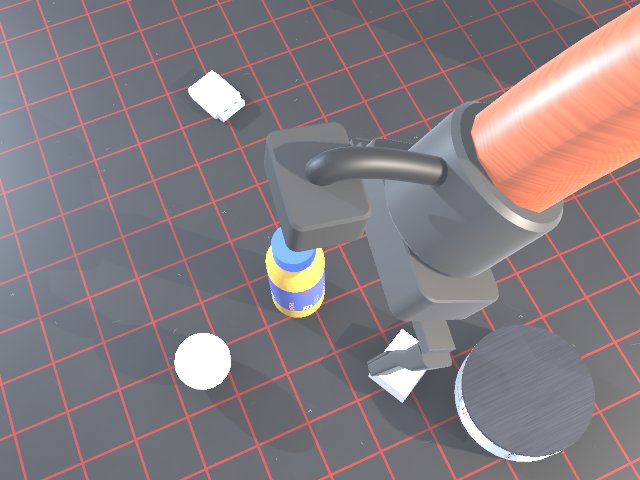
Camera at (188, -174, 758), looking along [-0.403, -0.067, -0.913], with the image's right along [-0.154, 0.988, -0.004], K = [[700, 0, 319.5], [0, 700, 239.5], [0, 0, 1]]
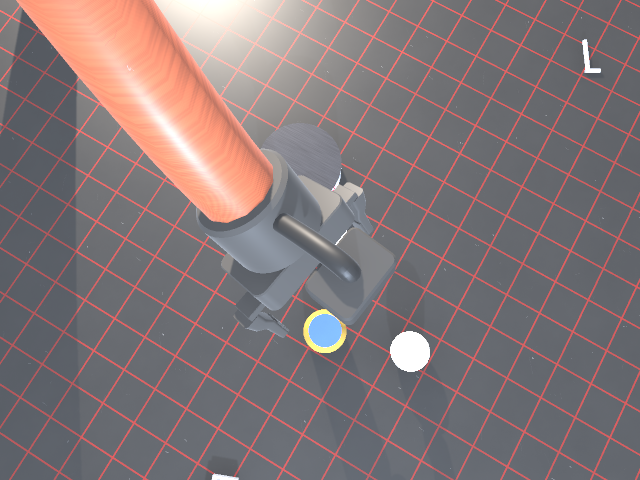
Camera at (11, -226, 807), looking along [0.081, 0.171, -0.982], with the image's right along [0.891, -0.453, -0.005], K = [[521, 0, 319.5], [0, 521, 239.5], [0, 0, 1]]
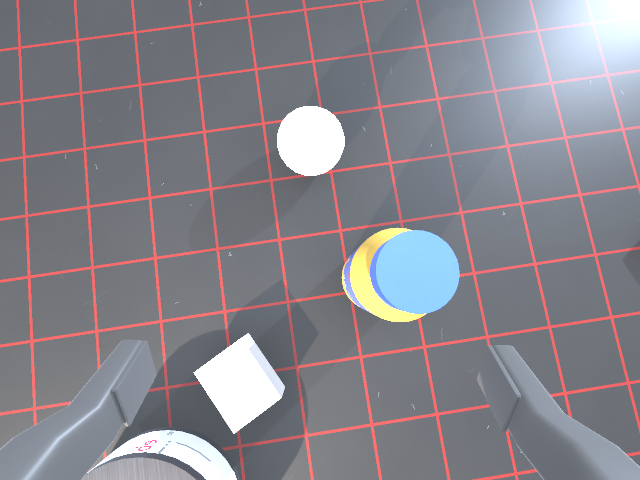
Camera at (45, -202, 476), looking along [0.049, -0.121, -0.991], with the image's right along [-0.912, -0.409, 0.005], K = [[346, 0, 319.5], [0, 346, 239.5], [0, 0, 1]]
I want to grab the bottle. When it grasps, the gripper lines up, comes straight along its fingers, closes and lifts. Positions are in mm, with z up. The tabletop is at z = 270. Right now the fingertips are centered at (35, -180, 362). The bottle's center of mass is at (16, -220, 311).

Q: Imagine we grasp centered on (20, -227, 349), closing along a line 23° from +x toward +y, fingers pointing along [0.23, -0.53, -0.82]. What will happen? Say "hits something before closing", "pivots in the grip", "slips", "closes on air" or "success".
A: success
